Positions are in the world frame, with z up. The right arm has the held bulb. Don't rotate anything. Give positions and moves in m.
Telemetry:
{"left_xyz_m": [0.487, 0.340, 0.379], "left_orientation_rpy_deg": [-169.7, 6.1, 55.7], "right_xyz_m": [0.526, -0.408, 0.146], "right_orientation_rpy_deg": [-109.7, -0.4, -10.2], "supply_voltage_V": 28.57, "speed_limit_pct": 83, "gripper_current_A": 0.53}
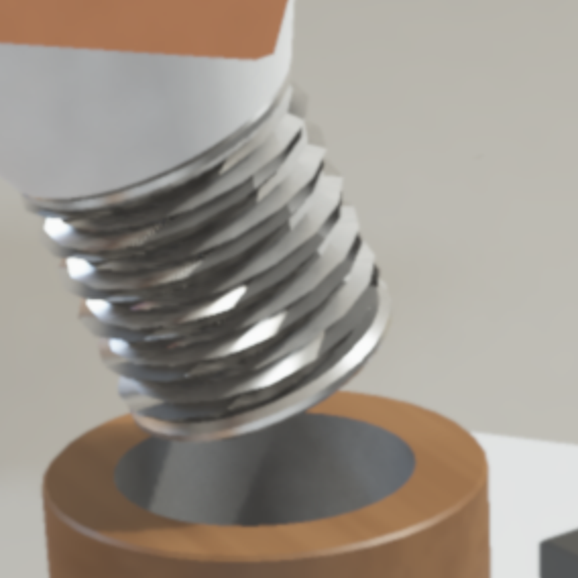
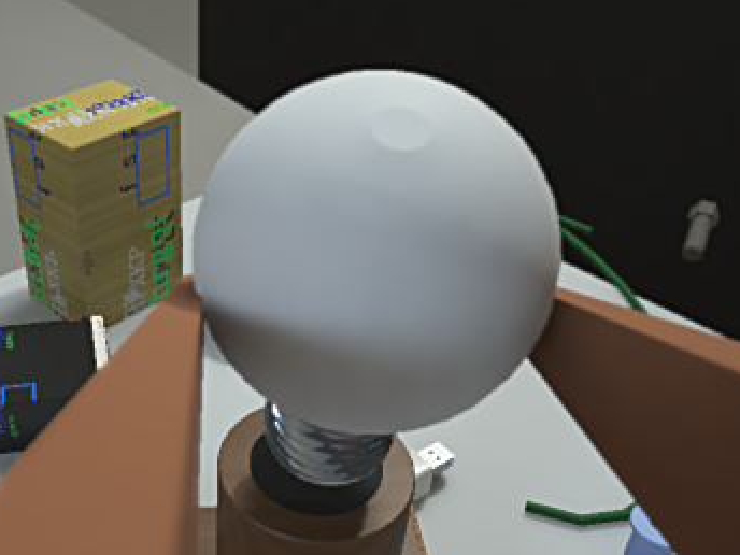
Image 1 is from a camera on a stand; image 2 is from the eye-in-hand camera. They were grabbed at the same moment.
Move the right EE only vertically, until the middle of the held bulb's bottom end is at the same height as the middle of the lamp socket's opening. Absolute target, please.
[0.526, -0.408, 0.135]

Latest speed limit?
83%
